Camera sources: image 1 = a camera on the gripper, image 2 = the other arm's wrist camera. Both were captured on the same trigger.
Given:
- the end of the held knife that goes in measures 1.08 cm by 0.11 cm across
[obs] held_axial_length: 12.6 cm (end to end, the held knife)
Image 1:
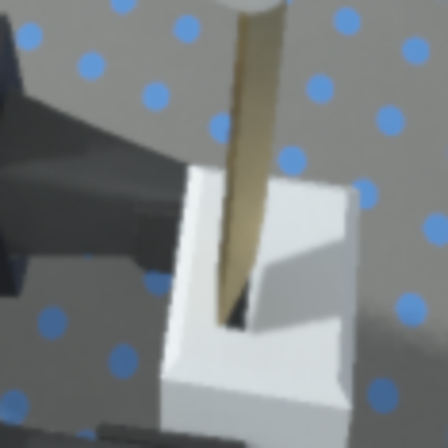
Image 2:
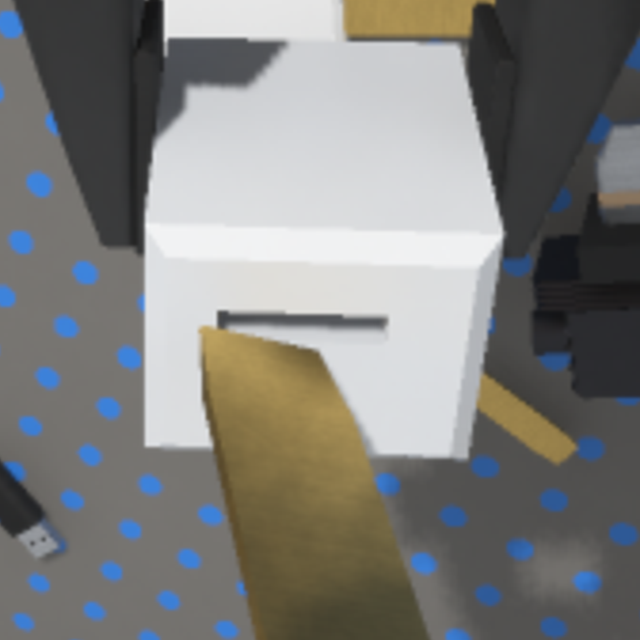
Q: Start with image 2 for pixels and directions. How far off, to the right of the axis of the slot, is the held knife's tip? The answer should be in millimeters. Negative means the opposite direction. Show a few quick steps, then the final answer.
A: Leading end at (259, 340), slot at (301, 328)
Gap along the axis ≈ 1.8 mm
Pushed straight in, it lands at (259, 325)
Its miss has a component of 42.3 px left
Scale that way ≈ 13.82 px/mm
Offset = 42.3 / 13.82 = 3.1 mm
Answer: -3.1

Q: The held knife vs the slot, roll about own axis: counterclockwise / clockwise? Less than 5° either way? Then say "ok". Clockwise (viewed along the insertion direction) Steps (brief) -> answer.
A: Across its leading end, its midline runs from (200, 327) to (317, 353)
Matched to the slot, that would run from (196, 344) to (322, 336)
So it's rolled about 20° clockwise
Answer: clockwise

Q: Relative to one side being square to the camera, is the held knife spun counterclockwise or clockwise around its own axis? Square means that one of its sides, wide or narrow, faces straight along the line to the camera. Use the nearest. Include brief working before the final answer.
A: Across its leading end, its midline runs from (200, 327) to (317, 353)
Square to the camera, that would run from (198, 357) to (321, 323)
So it's rolled about 34° clockwise
Answer: clockwise

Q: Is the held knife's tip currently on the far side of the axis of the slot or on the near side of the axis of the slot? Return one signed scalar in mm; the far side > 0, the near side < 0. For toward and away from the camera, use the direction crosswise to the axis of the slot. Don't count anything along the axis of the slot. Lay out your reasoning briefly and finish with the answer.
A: Image 2: leading end at (259, 340), slot at (301, 328)
Image 1: leading end at (236, 294), slot at (239, 276)
Let g be the gap along the axis, d the offset away from image 2's camera, and s the offset to the right in image 2
s ≈ -3.1 mm
In image 2 it looks 0.8 mm out along the axis: 0.58 g + 0.81 d + 0.02 s = 0.8
In image 1 it looks -0.2 mm across the axis (right is positive): 1.0 d - 0.02 s = -0.2
Solving: g = 1.9 mm, d = -0.3 mm
Answer: -0.3

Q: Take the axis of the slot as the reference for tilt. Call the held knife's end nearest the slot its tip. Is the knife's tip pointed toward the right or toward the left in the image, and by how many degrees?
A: Toward the left, 10°

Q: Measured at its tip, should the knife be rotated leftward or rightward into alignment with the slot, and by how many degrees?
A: Rightward, 10°
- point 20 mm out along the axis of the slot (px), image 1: (246, 175)
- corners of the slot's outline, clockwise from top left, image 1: (234, 223), (256, 226), (245, 332), (222, 328)
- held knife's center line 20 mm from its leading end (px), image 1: (249, 164)
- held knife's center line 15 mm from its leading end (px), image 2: (299, 480)
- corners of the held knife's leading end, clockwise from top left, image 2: (201, 324), (318, 350), (315, 356), (198, 330)
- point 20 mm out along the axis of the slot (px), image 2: (307, 515)
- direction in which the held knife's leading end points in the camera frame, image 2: [-0.11, -0.61, 0.79]
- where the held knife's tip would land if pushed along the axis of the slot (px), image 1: (236, 302)
